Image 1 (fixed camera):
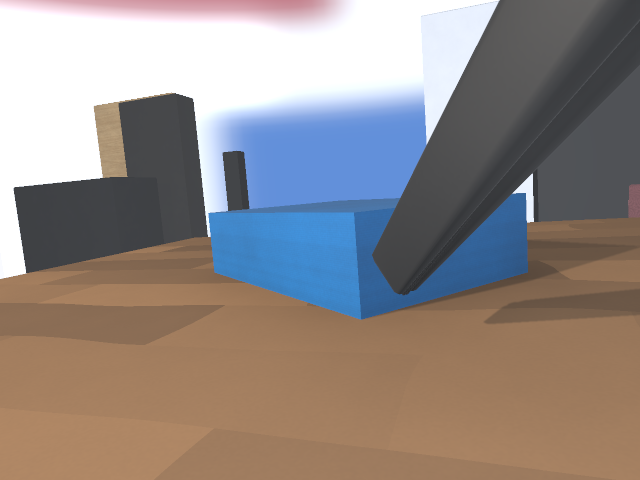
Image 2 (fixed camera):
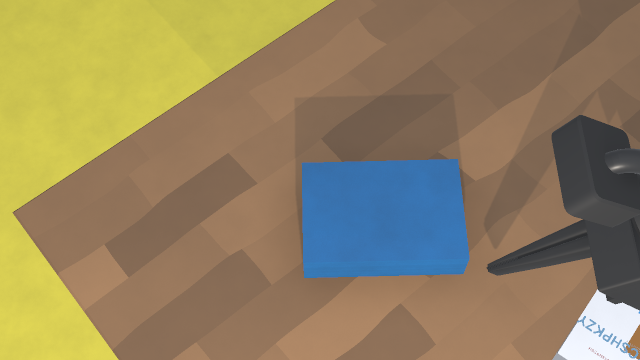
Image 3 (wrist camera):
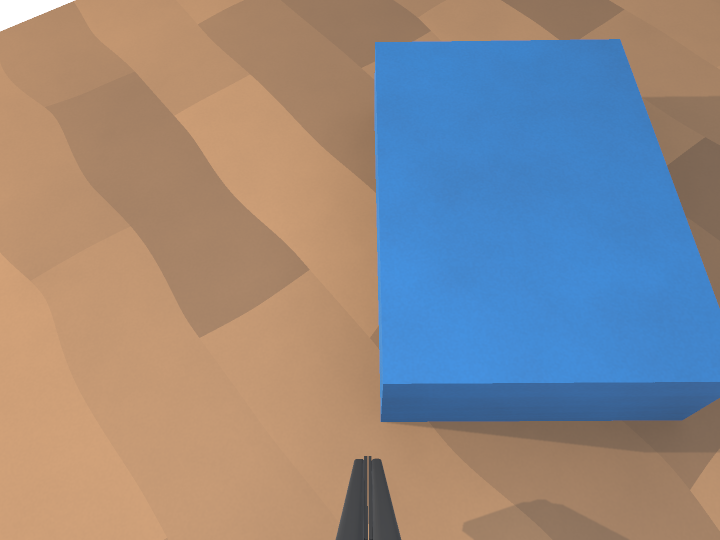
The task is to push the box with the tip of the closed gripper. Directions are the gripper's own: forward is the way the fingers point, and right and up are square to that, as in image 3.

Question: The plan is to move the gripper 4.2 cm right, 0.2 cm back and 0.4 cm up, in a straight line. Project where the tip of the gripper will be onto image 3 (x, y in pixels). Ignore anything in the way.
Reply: (553, 468)

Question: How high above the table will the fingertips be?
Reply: 2.0 cm

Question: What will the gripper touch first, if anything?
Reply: Nothing
